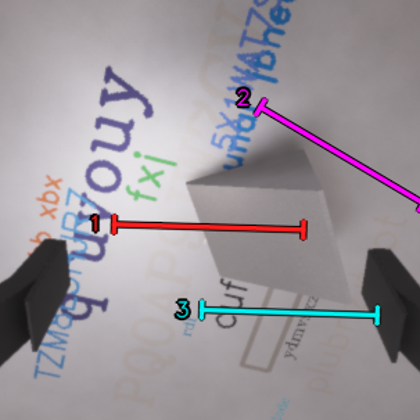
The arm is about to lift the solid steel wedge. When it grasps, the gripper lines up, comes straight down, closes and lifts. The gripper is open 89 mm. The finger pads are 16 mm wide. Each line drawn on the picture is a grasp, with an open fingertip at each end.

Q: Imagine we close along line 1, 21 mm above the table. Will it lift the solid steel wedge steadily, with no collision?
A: No
